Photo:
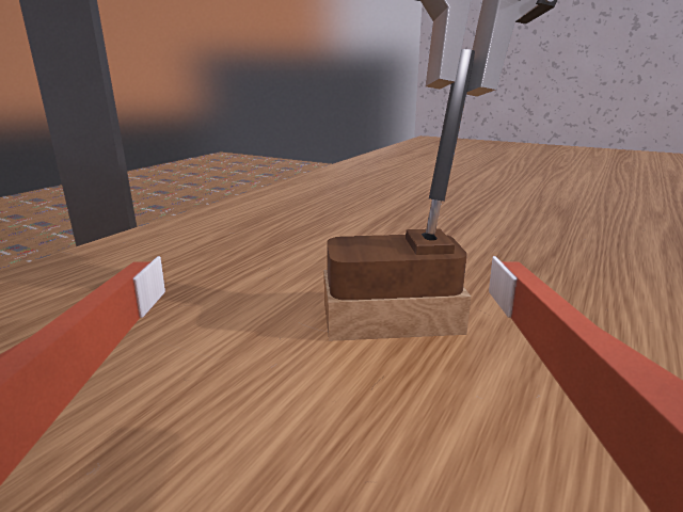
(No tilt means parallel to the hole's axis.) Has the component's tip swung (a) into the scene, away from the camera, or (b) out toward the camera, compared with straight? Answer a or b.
b

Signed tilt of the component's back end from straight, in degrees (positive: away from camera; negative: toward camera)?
+13°

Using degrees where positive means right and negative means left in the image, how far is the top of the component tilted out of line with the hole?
7°

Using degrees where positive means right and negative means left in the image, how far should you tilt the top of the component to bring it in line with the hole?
-7°
